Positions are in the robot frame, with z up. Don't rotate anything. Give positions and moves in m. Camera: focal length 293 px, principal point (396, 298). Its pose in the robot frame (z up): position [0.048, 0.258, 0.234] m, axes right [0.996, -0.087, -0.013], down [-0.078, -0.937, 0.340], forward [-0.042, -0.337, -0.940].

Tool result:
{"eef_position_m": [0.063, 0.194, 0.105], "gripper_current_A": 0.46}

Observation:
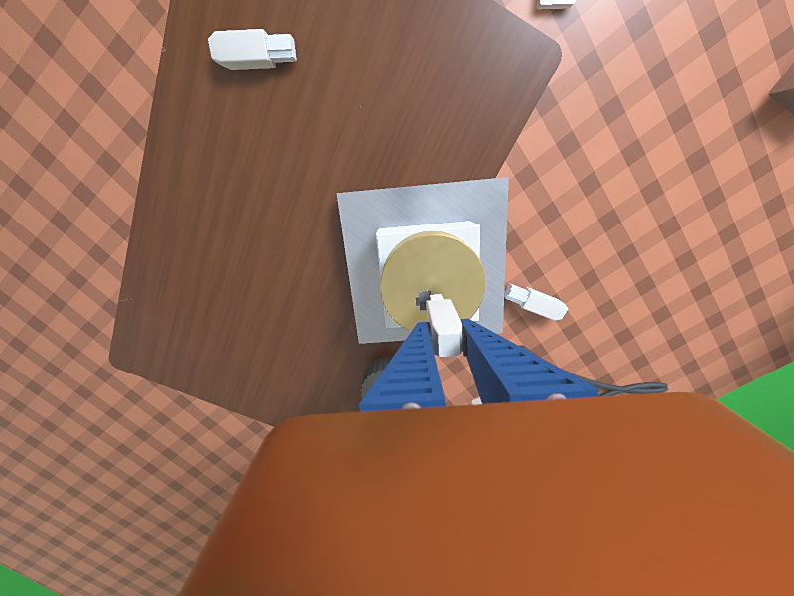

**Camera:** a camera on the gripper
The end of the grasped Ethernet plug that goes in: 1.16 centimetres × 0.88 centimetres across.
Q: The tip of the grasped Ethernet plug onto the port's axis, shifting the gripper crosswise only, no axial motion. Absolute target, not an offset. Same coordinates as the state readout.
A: [0.057, 0.194, 0.105]
